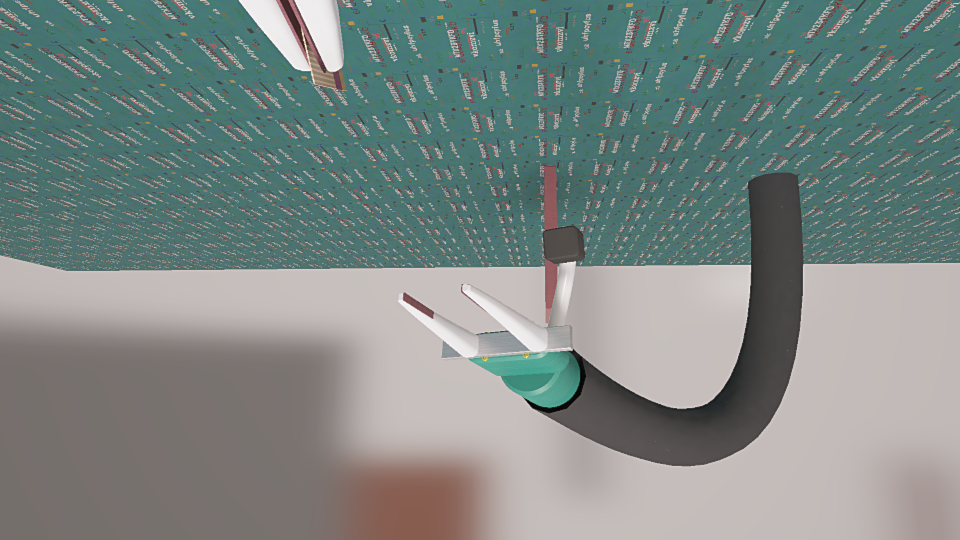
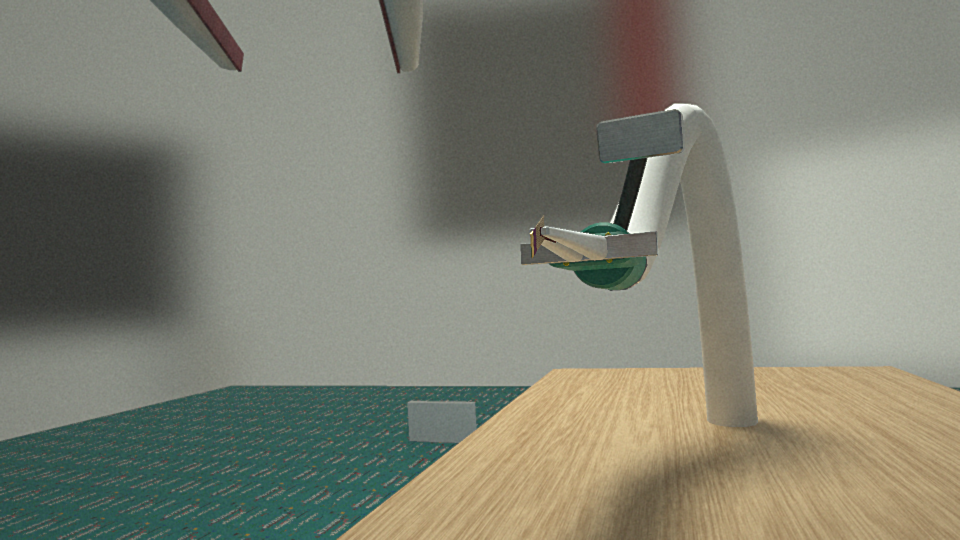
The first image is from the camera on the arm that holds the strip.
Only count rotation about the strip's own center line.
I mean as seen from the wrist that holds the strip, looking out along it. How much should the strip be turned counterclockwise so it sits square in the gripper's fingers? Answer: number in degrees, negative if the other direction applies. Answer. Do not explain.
-10

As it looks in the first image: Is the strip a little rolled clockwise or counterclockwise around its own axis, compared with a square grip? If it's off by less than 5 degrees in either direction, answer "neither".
counterclockwise
